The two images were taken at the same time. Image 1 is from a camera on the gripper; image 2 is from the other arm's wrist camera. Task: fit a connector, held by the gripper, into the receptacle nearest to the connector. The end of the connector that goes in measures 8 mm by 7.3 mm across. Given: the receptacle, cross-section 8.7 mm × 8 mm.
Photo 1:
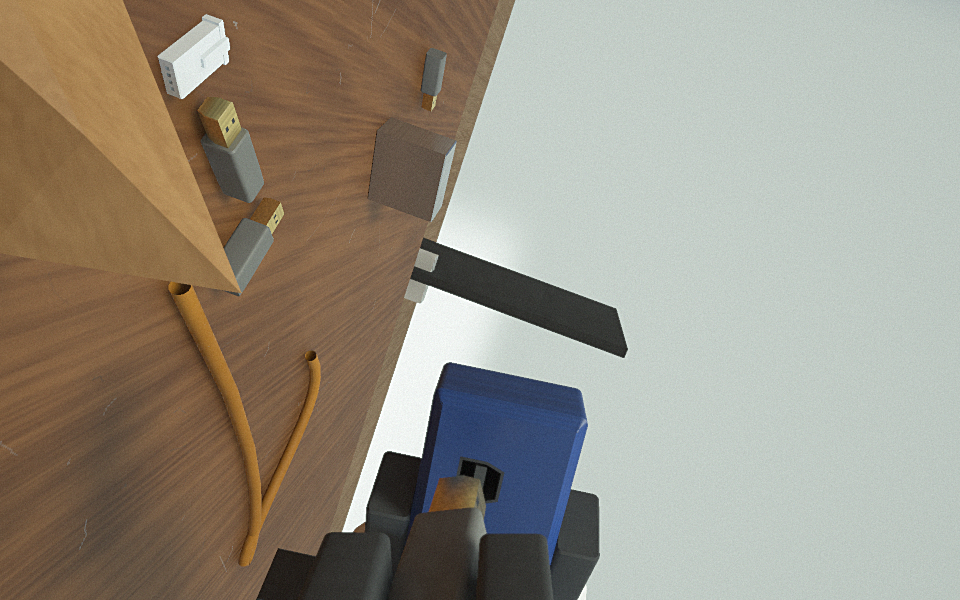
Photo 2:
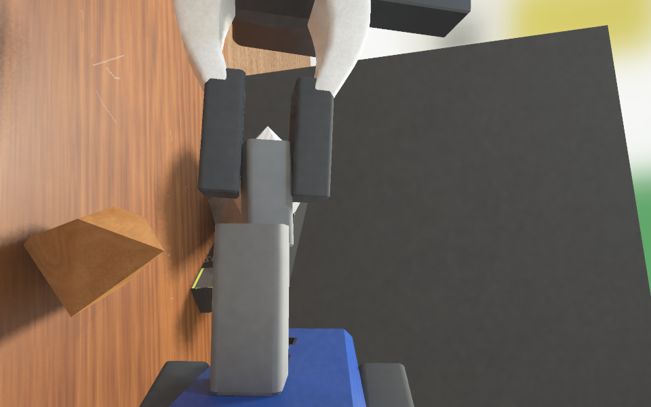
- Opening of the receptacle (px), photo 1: (478, 482)
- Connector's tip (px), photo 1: (463, 494)
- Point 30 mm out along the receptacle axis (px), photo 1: (463, 591)
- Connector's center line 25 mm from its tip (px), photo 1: (439, 592)
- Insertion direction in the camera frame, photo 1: [0.08, -0.28, 0.96]
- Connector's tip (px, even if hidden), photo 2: (268, 296)
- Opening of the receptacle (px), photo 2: (276, 340)
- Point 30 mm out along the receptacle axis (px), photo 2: (278, 214)
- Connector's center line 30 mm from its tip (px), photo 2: (265, 175)
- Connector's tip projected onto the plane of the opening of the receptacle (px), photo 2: (267, 337)
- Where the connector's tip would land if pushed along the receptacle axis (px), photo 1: (468, 465)
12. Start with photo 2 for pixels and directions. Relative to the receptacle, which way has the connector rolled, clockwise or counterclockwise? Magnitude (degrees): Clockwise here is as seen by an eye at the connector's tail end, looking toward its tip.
Counterclockwise, 23°
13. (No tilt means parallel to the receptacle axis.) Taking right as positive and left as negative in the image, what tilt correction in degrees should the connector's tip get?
-2°
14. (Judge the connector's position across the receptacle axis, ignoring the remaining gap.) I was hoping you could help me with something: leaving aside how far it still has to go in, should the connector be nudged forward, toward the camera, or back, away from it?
forward
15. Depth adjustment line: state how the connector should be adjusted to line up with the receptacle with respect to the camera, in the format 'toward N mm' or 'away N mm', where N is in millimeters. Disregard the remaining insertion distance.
toward 3.6 mm
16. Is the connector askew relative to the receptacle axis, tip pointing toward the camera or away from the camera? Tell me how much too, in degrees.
0°
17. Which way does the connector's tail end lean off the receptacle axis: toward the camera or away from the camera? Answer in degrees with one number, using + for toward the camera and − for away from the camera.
0
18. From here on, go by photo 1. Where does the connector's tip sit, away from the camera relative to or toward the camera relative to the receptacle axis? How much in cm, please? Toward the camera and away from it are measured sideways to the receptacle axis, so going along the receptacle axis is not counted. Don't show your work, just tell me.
Toward, 0.34 cm
